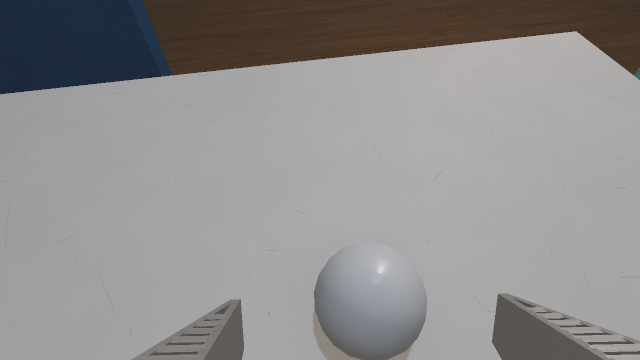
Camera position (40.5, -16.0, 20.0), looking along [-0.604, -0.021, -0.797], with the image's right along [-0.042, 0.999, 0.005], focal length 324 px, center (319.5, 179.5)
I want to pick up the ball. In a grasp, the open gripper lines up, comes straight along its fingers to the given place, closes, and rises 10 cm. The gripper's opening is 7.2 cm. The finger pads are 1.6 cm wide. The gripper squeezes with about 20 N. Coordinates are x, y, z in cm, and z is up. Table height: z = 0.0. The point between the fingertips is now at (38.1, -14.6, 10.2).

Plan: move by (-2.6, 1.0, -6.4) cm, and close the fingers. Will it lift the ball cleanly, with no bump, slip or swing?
Yes

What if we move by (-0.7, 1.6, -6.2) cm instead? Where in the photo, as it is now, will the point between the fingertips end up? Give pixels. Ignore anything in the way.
(386, 340)

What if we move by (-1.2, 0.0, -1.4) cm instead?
(362, 295)
